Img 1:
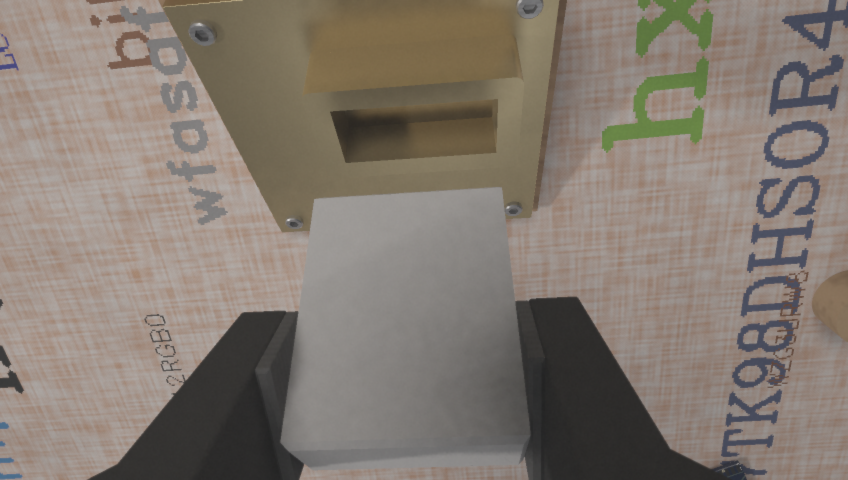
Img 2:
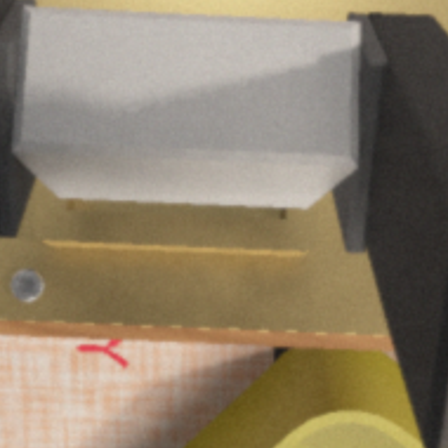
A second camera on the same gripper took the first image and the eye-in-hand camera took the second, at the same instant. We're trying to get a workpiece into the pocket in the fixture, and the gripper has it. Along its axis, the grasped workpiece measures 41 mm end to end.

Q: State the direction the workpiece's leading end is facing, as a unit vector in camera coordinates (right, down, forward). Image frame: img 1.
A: [-0.01, -0.83, 0.56]
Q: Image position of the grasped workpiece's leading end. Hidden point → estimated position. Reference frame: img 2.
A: [185, 150]
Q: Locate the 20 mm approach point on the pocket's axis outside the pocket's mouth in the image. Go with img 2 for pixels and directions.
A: [178, 145]
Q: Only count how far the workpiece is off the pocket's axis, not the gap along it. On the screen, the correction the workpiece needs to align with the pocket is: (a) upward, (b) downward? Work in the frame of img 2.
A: (a) upward
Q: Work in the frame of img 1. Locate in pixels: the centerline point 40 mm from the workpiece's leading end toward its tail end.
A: [409, 450]
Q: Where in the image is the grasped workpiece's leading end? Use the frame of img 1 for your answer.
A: [411, 213]
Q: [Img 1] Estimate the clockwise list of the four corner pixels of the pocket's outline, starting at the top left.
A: [329, 111], [498, 98], [496, 152], [345, 163]
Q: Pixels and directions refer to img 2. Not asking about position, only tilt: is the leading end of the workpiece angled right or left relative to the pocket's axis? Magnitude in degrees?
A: 0°
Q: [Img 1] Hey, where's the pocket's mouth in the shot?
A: [416, 133]
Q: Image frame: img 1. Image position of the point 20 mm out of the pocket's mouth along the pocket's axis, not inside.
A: [416, 211]
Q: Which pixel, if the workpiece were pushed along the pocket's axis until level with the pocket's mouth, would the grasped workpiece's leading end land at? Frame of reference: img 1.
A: [411, 130]
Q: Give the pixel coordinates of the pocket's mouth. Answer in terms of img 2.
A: [179, 165]
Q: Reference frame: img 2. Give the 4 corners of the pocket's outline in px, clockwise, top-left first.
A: [72, 111], [289, 121], [286, 219], [66, 209]
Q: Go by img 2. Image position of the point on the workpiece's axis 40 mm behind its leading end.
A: [188, 86]
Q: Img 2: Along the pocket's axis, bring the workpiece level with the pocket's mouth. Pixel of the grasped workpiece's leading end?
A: [185, 170]
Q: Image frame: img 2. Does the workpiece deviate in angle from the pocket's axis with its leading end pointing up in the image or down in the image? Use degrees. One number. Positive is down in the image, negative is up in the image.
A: 0
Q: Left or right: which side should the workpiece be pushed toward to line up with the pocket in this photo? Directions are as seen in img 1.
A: right
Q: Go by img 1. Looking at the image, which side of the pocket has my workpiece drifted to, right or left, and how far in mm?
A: Left, 1.0 mm
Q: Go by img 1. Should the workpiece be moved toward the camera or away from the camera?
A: away from the camera
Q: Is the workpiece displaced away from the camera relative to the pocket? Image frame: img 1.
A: No
